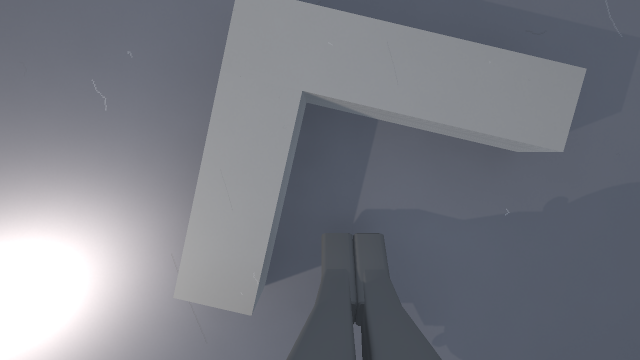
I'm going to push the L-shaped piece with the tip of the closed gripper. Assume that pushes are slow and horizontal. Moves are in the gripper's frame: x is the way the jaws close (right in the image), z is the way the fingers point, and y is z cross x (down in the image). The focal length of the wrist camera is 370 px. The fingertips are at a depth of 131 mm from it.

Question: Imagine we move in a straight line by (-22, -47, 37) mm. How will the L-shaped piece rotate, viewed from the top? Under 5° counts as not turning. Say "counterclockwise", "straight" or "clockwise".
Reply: clockwise
